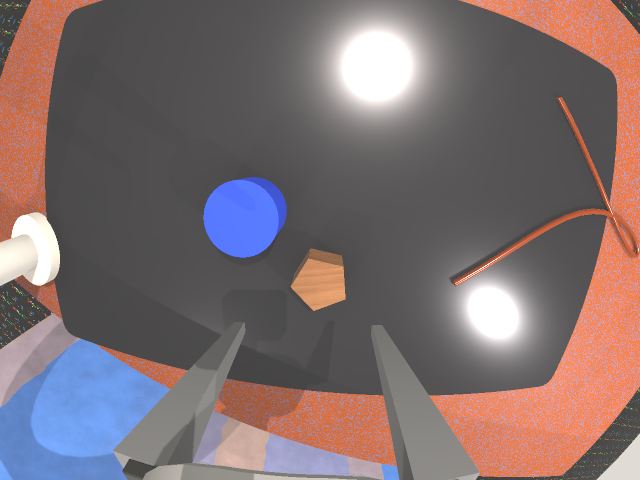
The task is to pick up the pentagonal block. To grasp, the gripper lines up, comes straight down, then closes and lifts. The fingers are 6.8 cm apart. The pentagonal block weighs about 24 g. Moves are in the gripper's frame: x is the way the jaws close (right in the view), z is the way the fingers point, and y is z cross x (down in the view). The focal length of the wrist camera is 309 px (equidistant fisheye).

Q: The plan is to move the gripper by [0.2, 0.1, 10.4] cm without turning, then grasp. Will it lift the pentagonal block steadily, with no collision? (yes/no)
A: yes

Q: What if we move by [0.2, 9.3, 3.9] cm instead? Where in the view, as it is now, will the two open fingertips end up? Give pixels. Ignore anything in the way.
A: [272, 401] and [358, 402]

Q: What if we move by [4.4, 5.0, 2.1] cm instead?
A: [325, 376] and [424, 373]
